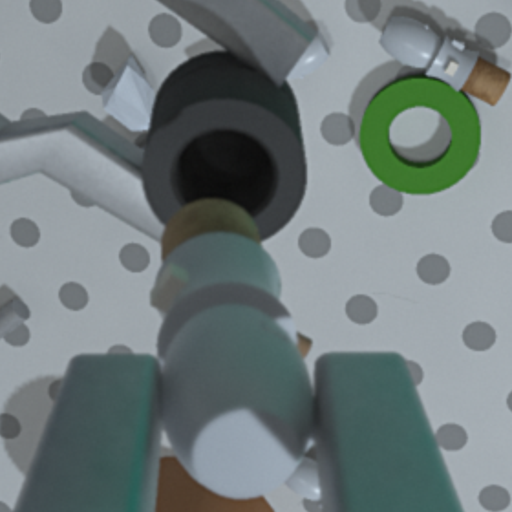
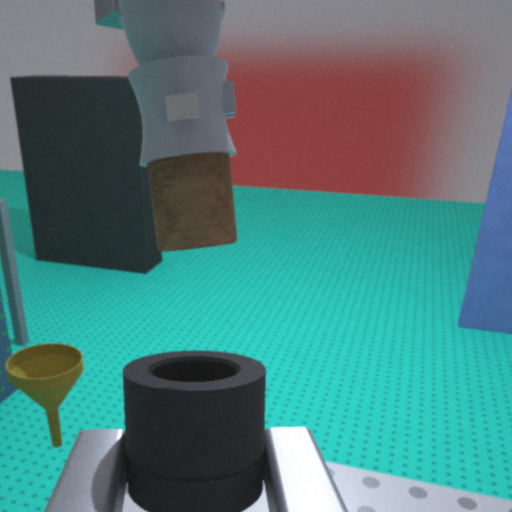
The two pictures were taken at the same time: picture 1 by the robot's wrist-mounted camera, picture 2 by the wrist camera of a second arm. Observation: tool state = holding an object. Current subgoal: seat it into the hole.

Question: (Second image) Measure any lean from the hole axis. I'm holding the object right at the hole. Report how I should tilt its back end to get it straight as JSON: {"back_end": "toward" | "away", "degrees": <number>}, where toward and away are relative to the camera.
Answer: {"back_end": "toward", "degrees": 2}
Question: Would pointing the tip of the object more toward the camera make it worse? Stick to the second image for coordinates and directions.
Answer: Yes
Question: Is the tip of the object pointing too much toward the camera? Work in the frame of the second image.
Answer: Yes
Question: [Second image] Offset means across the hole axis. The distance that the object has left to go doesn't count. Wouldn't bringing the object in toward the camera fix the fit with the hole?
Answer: No
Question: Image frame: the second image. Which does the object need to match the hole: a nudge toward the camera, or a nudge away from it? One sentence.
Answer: It needs a nudge away from the camera.
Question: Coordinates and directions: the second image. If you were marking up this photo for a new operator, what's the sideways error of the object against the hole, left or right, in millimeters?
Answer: Right, 0.8 mm
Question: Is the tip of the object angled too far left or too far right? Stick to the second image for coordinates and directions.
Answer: Too far right
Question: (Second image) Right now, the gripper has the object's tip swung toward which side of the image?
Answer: Right
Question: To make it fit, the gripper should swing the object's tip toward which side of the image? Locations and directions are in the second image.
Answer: Left
